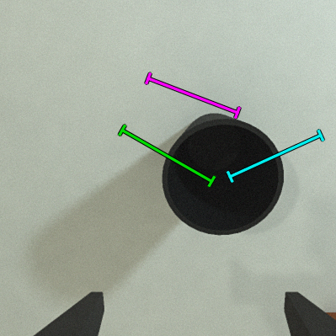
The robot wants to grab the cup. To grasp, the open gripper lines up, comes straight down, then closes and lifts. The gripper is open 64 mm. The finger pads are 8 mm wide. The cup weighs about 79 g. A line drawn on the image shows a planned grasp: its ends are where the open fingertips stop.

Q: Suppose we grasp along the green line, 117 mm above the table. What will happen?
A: The fingers miss it, and close on air.
